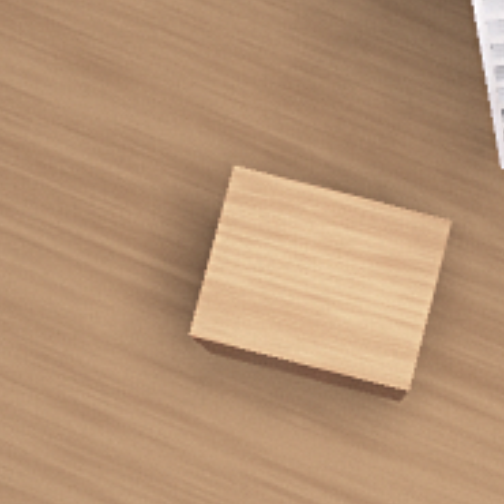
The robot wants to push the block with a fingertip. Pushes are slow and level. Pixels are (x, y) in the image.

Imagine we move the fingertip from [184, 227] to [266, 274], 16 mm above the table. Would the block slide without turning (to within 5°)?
Yes.
